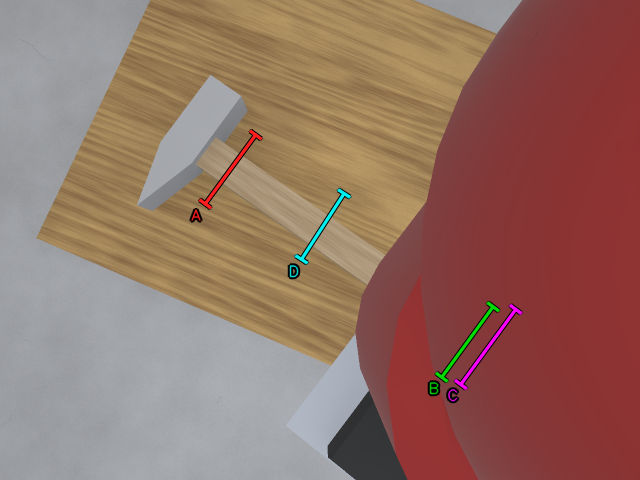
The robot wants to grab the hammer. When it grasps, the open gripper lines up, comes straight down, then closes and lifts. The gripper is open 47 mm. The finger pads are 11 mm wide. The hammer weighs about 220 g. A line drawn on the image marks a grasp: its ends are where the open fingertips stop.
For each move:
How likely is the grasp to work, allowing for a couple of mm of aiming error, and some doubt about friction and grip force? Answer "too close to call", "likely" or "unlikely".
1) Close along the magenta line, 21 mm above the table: unlikely
